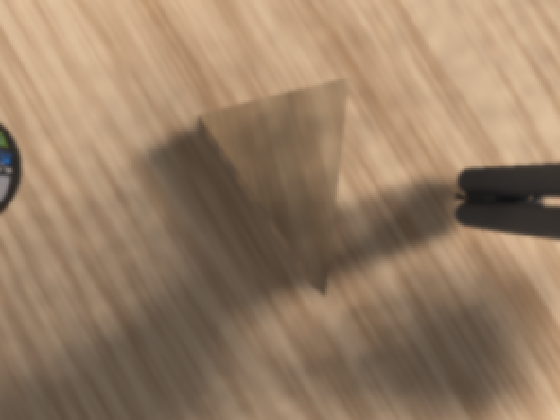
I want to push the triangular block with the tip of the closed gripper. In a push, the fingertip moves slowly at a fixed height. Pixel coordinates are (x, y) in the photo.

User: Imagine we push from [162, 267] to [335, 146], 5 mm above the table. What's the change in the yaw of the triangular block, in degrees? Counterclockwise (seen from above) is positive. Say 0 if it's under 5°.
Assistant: 42
